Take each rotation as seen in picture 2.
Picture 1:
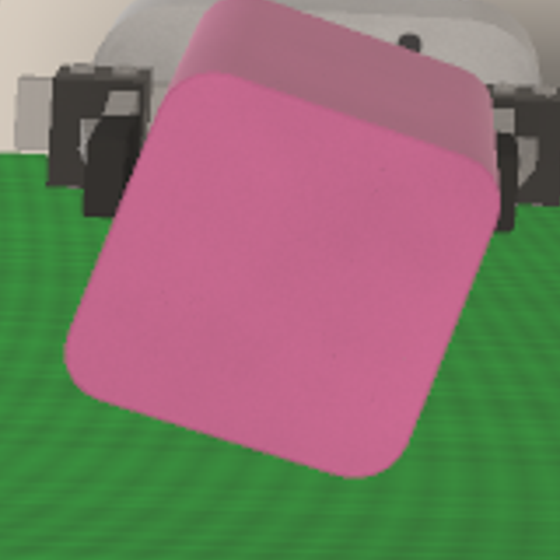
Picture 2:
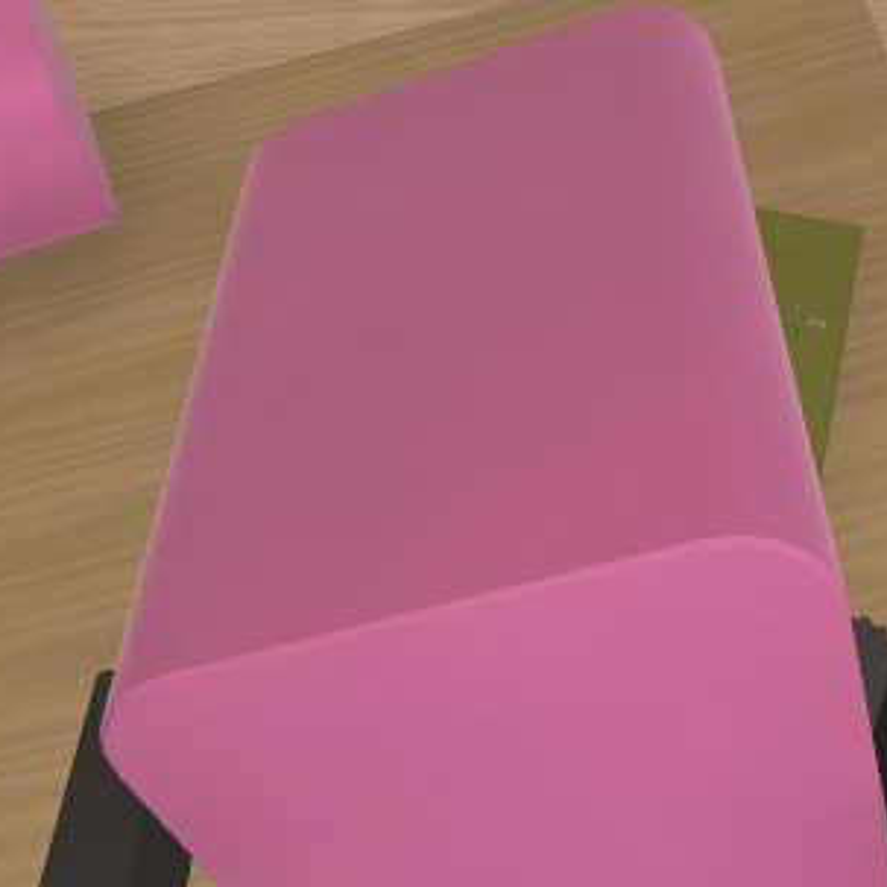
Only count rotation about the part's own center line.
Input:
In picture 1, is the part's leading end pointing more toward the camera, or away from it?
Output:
Toward
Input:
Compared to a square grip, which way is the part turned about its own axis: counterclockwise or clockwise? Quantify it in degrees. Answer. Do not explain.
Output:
Counterclockwise, 17°
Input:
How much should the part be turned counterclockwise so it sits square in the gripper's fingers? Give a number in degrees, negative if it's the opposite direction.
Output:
-17
